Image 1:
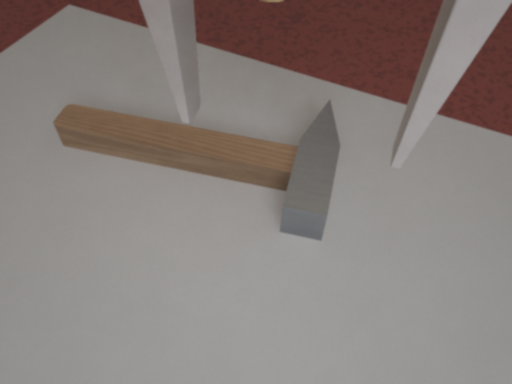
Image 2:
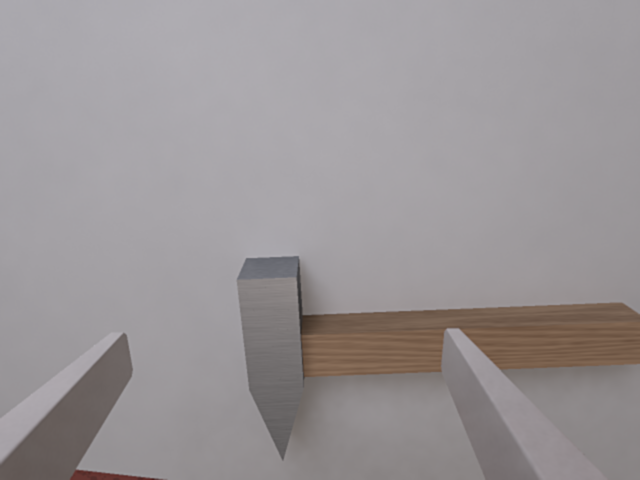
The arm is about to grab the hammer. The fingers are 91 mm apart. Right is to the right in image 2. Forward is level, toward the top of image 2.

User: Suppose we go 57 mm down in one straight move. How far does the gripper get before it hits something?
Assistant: All the way
